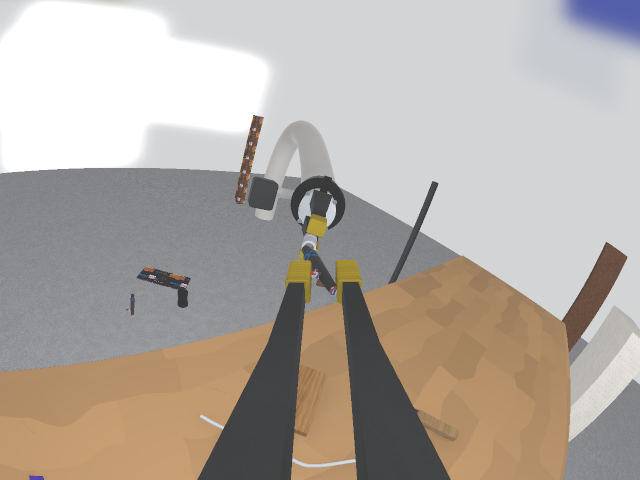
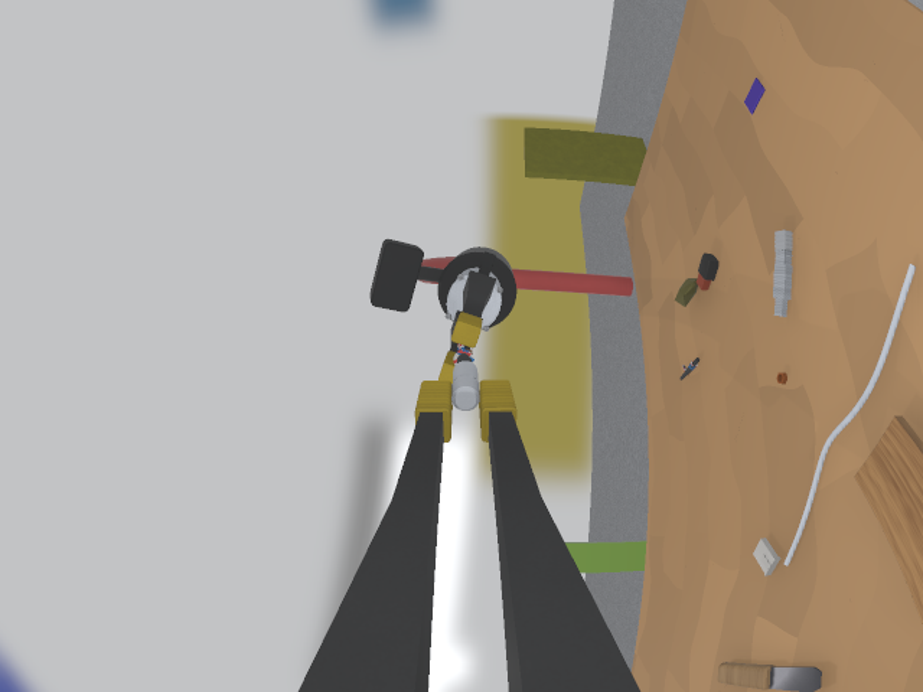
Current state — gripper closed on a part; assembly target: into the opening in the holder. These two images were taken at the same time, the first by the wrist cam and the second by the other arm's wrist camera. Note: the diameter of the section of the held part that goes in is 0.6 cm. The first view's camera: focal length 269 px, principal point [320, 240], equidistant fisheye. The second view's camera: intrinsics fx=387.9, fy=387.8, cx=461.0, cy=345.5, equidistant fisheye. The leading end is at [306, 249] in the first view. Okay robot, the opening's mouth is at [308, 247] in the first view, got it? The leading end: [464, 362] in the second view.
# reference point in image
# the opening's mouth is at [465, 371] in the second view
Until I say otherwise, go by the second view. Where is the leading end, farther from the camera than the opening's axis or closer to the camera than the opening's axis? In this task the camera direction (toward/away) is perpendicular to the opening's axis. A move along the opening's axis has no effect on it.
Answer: closer
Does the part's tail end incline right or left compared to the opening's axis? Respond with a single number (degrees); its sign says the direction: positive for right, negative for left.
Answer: -2
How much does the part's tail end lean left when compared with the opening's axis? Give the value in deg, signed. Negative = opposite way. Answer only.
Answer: 2
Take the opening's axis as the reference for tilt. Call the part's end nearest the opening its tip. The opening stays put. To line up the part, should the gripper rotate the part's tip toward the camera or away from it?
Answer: Rotate the tip 18° away from the camera.
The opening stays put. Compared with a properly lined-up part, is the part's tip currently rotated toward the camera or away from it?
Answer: The tip is rotated 18° toward the camera.
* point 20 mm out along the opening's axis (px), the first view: [306, 258]
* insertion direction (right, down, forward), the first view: [0.02, -0.27, 0.96]
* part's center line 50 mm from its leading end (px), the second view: [461, 354]
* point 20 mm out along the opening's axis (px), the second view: [465, 353]
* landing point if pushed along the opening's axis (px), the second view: [464, 368]
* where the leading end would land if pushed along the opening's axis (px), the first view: [306, 246]
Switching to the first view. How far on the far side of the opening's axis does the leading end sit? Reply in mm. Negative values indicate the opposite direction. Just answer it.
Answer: -0.4
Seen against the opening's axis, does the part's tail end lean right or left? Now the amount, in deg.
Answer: right, 18°
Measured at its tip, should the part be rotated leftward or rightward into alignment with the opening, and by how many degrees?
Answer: Rightward, 18°
